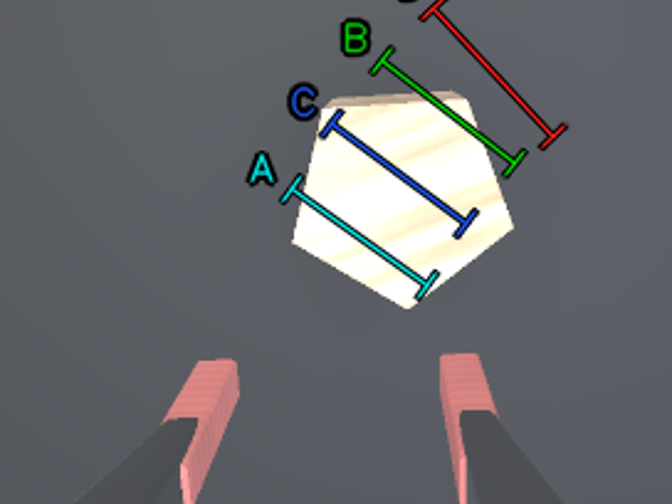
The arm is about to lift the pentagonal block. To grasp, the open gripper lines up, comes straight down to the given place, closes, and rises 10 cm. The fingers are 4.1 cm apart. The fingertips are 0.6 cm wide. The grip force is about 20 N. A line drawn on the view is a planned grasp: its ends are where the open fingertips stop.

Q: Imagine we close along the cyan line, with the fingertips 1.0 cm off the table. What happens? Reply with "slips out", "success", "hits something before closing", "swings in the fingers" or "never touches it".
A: success
